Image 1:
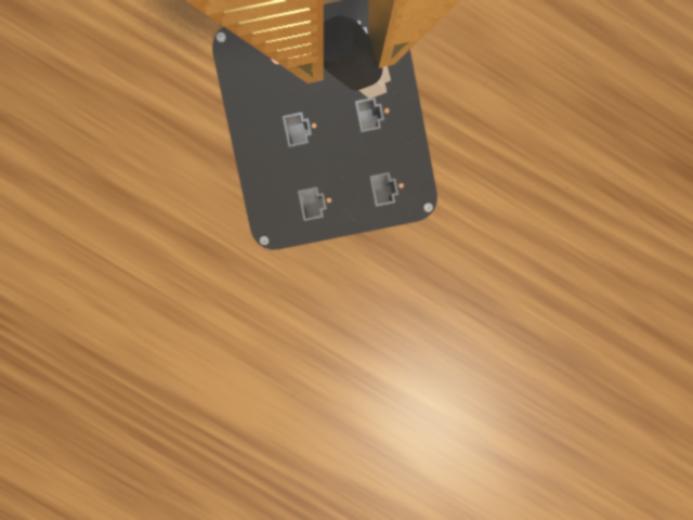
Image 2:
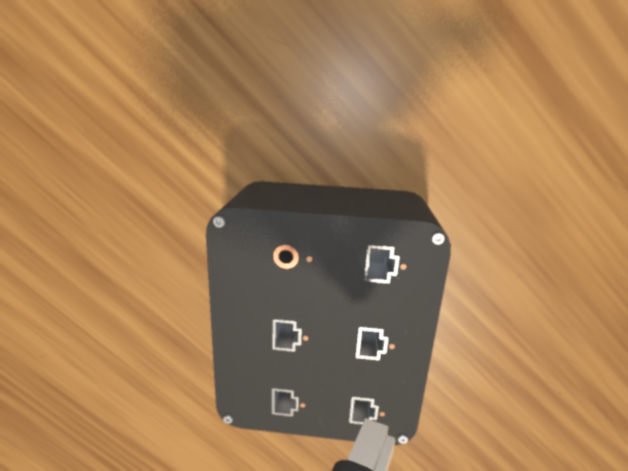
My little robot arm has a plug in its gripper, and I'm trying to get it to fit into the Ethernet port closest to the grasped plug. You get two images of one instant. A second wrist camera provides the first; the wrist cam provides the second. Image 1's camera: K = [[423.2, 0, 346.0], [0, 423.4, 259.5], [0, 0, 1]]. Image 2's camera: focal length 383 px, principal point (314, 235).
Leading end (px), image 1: (374, 79)
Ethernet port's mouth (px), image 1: (368, 114)
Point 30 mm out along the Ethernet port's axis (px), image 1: (372, 92)
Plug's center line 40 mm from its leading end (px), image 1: (334, 38)
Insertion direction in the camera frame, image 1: [0.00, -0.06, 1.00]
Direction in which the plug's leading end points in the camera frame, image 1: [0.33, -0.13, 0.94]
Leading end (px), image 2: (375, 437)
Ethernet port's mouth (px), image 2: (369, 343)
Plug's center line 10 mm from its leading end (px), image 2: (364, 465)
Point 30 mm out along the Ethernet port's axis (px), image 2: (373, 401)
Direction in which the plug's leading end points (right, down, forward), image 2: [0.42, -0.32, 0.85]
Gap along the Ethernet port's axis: 43.4 mm
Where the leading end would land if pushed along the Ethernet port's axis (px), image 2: (369, 343)
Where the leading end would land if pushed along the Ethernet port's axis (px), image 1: (368, 114)

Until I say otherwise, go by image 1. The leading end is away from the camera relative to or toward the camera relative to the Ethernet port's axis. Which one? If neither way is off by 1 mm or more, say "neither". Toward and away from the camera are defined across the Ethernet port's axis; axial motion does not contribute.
neither

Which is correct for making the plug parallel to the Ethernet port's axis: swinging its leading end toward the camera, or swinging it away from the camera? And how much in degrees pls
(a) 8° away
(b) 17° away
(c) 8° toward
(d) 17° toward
c

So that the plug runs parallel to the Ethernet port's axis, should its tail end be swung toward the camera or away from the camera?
Away

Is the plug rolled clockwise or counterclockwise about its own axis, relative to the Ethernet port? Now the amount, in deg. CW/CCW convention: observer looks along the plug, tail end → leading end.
Counterclockwise, 2°

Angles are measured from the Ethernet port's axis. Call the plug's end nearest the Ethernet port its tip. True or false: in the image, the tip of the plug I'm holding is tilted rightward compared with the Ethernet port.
True

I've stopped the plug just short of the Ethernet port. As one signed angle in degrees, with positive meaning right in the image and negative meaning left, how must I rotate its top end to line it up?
18°

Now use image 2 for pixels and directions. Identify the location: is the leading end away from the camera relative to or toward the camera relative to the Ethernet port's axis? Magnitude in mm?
Toward, 0.1 mm

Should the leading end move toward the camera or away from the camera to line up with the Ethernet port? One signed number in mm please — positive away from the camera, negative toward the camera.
0.1

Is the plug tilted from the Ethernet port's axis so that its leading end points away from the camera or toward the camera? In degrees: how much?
Away, 2°
